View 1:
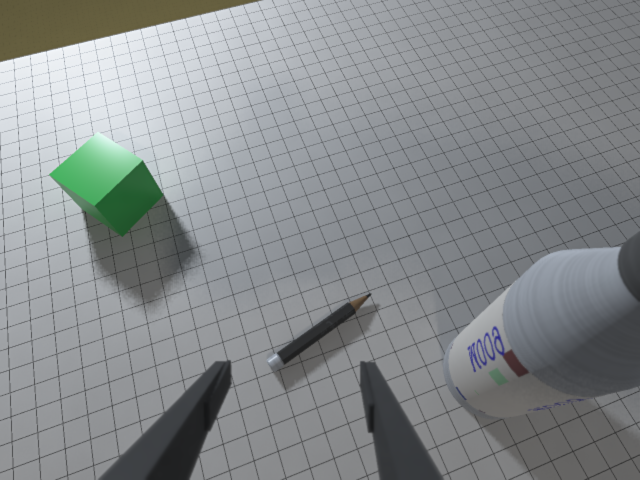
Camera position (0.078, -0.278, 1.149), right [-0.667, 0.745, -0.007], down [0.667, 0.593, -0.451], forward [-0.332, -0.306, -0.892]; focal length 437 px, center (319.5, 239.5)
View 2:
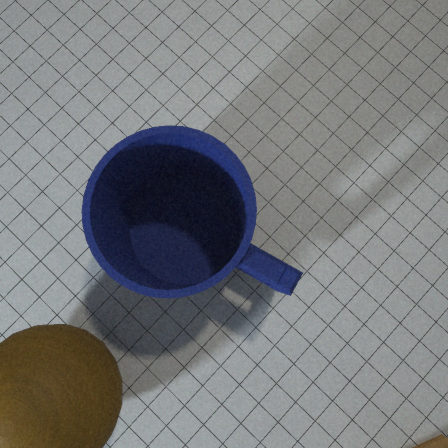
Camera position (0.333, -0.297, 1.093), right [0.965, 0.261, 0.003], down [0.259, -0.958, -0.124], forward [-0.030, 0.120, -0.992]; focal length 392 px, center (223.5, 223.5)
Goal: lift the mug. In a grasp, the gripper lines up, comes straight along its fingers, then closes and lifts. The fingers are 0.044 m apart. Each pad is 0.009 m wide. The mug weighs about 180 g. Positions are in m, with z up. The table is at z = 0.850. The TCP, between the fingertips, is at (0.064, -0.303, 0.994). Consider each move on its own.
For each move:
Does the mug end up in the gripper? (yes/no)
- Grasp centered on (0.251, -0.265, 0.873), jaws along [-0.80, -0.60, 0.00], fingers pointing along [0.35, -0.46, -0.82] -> no
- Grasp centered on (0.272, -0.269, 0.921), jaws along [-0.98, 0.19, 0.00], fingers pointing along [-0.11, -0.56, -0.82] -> yes
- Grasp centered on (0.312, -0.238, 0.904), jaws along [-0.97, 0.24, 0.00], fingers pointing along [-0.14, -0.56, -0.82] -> no
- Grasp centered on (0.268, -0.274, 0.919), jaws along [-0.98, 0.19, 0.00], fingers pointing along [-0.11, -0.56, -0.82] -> yes
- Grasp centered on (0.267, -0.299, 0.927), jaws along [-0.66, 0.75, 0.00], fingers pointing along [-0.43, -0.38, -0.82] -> no
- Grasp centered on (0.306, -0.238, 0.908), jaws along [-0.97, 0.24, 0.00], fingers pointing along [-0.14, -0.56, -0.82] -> no
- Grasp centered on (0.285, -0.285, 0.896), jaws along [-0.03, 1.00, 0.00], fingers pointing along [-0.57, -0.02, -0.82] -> no
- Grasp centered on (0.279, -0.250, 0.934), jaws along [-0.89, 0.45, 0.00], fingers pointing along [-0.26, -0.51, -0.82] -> no
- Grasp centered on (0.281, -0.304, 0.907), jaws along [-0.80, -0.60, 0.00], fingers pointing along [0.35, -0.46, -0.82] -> yes
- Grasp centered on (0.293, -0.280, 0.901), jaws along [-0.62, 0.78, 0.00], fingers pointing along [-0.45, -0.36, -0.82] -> no
